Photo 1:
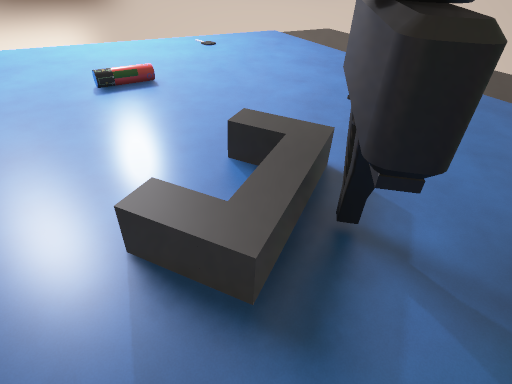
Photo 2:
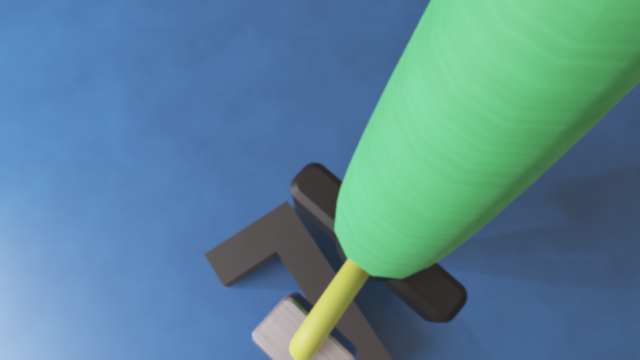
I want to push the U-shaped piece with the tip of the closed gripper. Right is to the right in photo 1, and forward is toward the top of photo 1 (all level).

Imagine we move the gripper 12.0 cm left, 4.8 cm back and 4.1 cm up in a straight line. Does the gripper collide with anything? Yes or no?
Yes
